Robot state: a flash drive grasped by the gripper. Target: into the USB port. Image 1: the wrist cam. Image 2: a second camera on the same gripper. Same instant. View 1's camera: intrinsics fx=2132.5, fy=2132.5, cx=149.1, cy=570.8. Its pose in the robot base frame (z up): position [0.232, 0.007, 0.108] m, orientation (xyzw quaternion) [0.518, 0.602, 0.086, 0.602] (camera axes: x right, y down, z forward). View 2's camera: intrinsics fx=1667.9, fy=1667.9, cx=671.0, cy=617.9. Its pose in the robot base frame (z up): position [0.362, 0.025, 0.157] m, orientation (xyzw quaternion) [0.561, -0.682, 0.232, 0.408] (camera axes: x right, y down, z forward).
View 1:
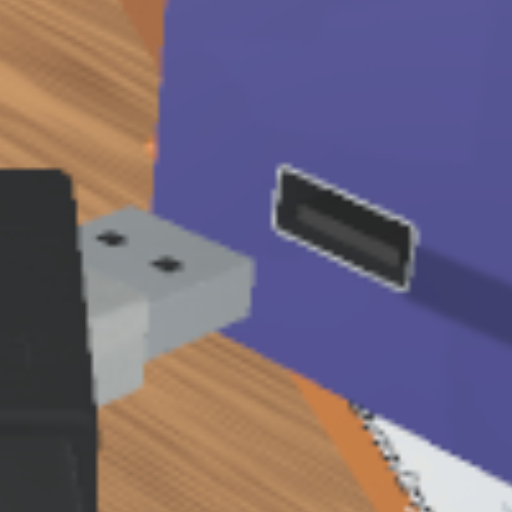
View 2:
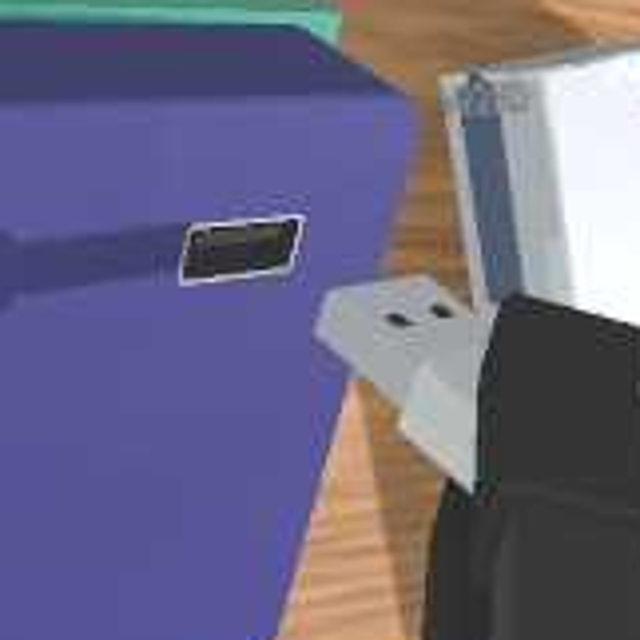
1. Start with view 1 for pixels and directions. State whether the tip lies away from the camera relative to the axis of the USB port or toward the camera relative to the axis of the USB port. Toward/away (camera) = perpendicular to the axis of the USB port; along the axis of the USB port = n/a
away

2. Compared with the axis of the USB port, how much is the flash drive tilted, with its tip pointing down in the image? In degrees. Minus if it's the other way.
2

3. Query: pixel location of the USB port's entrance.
[342, 227]

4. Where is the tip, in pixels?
[190, 259]

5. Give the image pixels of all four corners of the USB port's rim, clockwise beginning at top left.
[281, 167], [414, 228], [404, 289], [275, 227]

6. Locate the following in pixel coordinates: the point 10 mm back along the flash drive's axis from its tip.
[94, 298]

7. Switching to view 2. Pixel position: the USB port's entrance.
[241, 248]

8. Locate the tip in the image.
[369, 301]

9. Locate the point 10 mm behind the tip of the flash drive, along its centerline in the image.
[445, 365]

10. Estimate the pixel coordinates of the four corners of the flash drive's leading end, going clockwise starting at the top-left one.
[325, 289], [425, 271], [411, 313], [311, 333]

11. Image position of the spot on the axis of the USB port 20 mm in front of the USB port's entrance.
[396, 364]

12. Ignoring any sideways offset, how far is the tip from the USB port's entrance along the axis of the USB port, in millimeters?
11.5 mm

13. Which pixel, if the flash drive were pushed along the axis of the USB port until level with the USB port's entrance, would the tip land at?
[283, 238]

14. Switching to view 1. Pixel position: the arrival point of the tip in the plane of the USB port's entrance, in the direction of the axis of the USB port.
[292, 211]
